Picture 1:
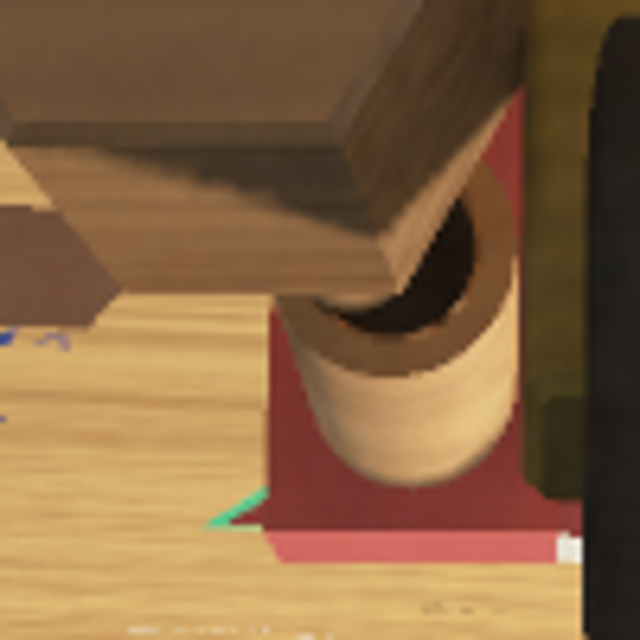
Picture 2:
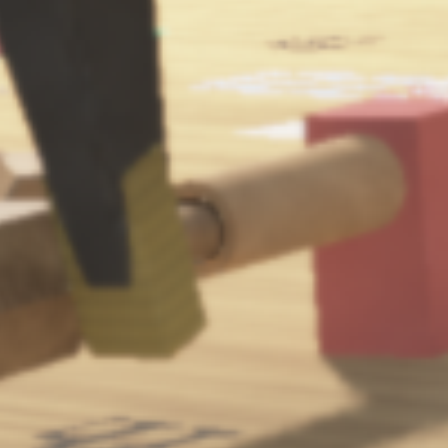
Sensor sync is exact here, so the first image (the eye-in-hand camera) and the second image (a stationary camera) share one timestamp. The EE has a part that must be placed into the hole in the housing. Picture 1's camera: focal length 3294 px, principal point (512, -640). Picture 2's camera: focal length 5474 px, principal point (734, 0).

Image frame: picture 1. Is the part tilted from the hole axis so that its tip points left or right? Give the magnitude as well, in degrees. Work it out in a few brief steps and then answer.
Tip at (353, 241)
30 mm back along its center line: (272, 61)
If it were straight, that would be at (314, 54)
The difference has a component of 41.3 px left
At about 30.66 px/mm, that's 41.3 / 30.66 = 1.3 mm
Its back end leans asin(1.3 / 30) = 2° that way, so its tip points right
Answer: right, 2°
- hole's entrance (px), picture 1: (391, 247)
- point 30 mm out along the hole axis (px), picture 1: (361, 64)
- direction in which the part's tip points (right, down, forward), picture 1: [0.04, 0.44, 0.90]
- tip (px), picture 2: (197, 232)
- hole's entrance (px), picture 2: (193, 230)
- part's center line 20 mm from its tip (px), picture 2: (91, 262)
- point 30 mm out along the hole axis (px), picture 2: (21, 278)
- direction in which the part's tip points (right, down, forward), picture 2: [0.43, -0.11, 0.90]
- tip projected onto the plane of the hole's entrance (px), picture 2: (205, 229)
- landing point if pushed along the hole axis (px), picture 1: (355, 249)
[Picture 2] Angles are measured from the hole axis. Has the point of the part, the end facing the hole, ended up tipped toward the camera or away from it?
Away from it
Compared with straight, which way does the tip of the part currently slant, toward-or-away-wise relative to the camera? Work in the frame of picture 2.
Away from the camera
